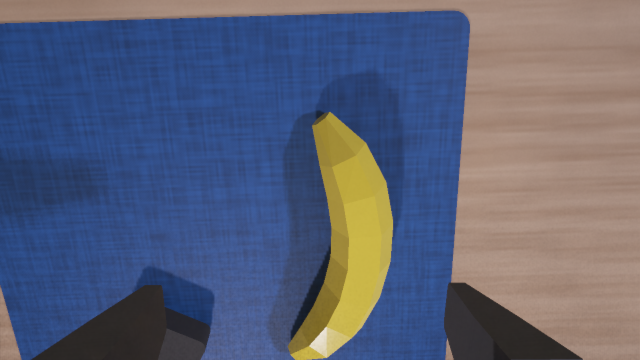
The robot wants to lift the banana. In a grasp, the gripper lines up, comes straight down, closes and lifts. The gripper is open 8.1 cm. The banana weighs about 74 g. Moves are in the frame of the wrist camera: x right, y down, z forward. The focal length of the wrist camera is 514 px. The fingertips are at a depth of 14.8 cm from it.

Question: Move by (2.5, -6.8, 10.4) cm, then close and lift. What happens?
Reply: It slips out of the fingers as they lift.
